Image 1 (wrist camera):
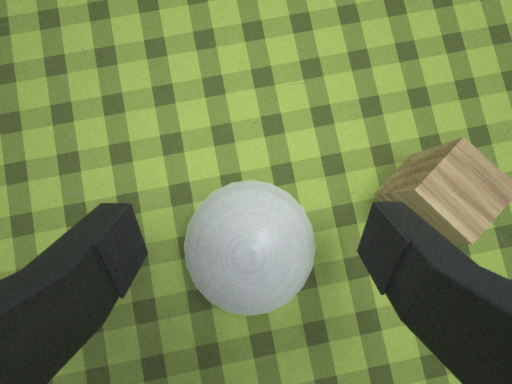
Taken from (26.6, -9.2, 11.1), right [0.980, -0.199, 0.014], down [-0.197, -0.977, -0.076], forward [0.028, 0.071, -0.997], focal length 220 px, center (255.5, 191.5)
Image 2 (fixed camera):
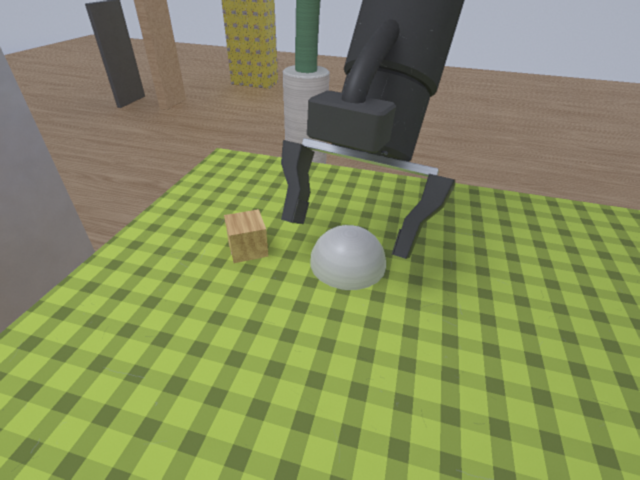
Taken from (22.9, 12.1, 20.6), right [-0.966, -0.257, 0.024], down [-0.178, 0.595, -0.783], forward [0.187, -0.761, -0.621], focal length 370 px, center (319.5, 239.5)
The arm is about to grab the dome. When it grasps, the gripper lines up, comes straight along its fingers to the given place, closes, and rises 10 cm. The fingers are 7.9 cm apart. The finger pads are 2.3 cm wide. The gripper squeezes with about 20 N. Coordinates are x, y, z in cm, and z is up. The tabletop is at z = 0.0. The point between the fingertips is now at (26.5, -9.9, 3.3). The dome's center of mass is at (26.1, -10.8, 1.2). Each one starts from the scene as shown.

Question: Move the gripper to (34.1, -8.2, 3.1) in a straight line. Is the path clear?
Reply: No

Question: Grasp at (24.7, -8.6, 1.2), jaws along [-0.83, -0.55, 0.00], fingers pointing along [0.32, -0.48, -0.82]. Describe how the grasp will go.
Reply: It slips out as the fingers close.

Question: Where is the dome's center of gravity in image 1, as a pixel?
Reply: (249, 247)

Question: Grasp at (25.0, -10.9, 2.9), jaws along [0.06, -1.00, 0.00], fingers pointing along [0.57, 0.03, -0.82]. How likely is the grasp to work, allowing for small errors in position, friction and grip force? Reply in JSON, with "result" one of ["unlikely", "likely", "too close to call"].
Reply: {"result": "unlikely"}

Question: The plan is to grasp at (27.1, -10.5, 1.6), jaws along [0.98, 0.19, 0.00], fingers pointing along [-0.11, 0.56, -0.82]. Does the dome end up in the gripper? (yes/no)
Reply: yes
